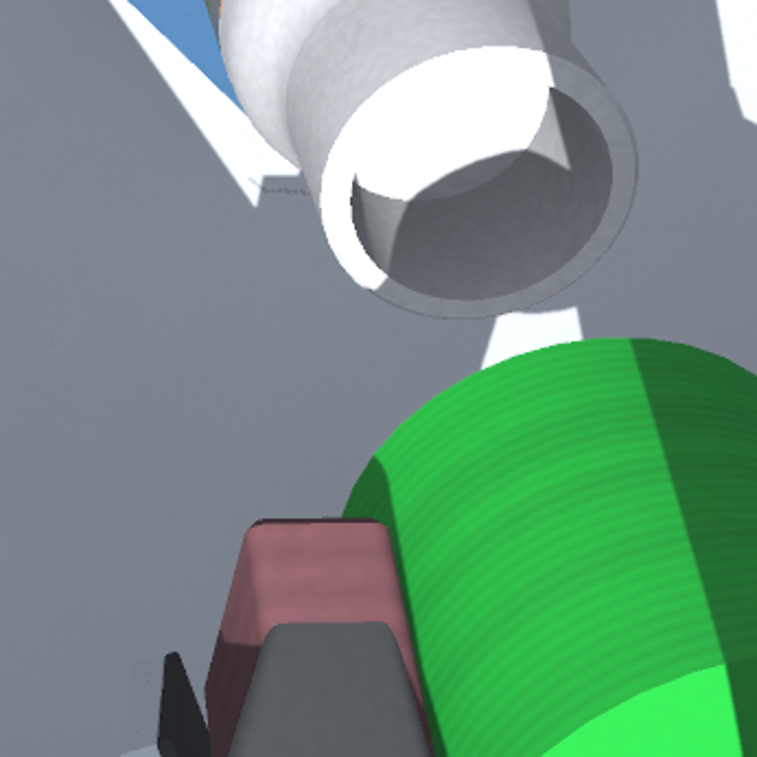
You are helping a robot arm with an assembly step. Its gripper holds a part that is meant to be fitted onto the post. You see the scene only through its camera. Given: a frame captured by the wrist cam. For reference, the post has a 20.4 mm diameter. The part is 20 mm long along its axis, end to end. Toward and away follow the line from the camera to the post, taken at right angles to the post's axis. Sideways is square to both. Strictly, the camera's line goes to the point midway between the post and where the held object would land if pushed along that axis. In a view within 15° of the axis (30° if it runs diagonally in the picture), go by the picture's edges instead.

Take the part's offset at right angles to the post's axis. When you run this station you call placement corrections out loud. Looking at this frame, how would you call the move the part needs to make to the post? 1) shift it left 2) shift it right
2
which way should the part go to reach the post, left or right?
right
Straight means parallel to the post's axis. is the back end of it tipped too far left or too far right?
right
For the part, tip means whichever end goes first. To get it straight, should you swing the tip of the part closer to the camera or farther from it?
farther
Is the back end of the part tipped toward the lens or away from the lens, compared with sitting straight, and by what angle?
Away from the lens, 1.8°
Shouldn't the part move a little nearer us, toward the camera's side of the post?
Yes
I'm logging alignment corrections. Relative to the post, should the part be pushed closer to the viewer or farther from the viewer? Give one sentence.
It should be pushed closer to the viewer.
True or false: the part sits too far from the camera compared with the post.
True
